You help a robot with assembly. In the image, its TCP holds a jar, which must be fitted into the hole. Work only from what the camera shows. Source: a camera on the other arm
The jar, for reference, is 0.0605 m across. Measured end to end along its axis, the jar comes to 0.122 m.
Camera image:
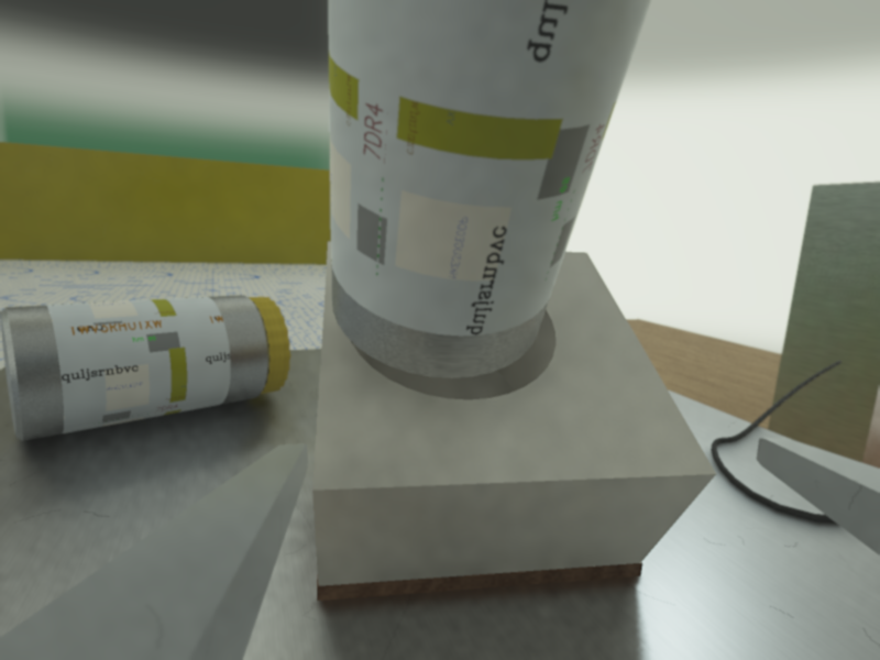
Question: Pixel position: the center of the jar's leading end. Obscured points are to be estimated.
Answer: [436, 306]

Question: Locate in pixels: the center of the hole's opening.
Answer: [452, 318]

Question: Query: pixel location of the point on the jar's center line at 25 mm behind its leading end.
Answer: [448, 233]

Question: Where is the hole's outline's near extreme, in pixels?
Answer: [439, 397]

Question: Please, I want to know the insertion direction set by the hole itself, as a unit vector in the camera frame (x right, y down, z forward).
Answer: [-0.13, 0.74, 0.66]

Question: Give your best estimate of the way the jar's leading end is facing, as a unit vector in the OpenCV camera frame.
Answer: [-0.13, 0.74, 0.66]

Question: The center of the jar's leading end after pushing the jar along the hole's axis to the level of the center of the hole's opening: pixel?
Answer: [433, 327]

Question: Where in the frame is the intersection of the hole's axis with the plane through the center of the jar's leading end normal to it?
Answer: [455, 298]

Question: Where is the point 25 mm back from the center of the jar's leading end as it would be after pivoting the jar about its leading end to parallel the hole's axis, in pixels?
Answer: [448, 233]

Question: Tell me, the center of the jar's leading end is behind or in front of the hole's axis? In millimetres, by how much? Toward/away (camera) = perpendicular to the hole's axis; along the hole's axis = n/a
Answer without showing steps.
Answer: 5.7 mm in front

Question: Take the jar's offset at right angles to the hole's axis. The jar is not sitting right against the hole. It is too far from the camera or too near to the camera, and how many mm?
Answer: Too near to the camera, by 5.7 mm.
